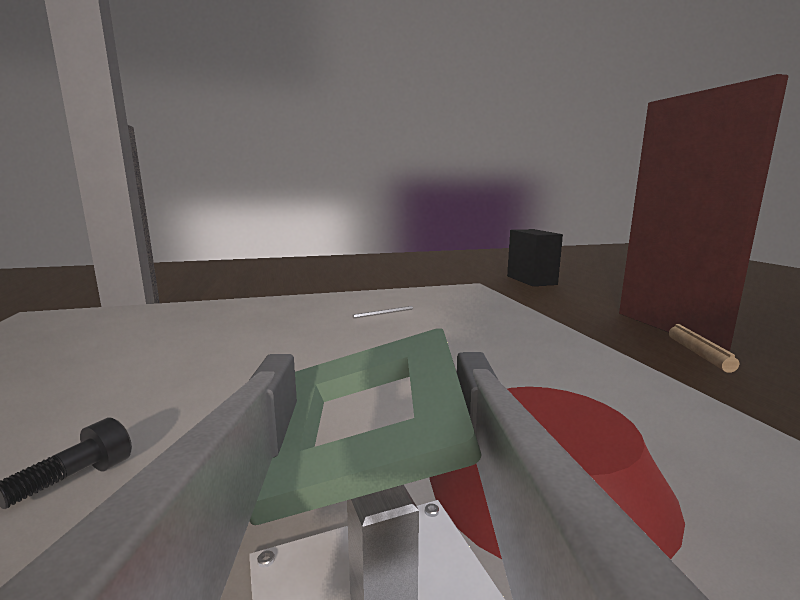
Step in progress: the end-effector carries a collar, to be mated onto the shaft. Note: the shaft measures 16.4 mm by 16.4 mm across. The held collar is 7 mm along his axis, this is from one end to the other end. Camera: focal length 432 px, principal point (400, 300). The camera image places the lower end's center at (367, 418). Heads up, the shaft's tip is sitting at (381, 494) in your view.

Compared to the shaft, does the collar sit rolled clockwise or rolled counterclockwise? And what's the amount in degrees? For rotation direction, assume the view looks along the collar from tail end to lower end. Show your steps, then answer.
Across its lower end, its midline runs from (275, 445) to (462, 390)
Matched to the shaft, that would run from (273, 468) to (451, 374)
So it's rolled about 20° clockwise
=> clockwise, 20 deg

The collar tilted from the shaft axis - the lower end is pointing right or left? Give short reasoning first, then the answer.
Lower end at (367, 418)
10 mm back along its center line: (354, 388)
If it were straight, that would be at (366, 384)
The difference has a component of 12.2 px left
At about 3.88 px/mm, that's 12.2 / 3.88 = 3.1 mm
Its tail end leans asin(3.1 / 10) = 18° that way, so its lower end points right
=> right

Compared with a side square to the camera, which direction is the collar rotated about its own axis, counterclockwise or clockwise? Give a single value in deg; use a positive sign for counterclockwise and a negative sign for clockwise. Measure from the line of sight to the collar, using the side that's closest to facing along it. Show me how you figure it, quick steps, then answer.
Across its lower end, its midline runs from (275, 445) to (462, 390)
Square to the camera, that would run from (272, 463) to (454, 377)
So it's rolled about 16° clockwise
=> -16

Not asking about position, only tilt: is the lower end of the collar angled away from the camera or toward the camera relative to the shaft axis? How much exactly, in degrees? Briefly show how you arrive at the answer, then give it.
Lower end at (367, 418)
10 mm back along its center line: (354, 388)
If it were straight, that would be at (366, 384)
The difference has a component of 1.8 px toward the camera
At about 1.75 px/mm, that's 1.8 / 1.75 = 1.0 mm
Its tail end leans asin(1.0 / 10) = 6° that way, so its lower end points away from the camera
=> away, 6 deg

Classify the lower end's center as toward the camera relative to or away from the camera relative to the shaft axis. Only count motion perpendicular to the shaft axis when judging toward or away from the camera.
toward

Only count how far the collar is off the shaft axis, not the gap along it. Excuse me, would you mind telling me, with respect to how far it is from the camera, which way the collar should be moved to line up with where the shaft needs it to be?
Farther from the camera

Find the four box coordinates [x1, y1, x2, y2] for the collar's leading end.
[247, 344, 484, 529]

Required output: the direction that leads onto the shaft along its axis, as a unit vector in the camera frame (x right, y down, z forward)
[0.00, 0.97, 0.26]

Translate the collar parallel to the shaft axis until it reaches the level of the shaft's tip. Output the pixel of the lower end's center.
(368, 499)

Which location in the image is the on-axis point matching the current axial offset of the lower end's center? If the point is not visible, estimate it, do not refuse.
(380, 414)

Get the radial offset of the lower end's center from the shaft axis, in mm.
4.0 mm
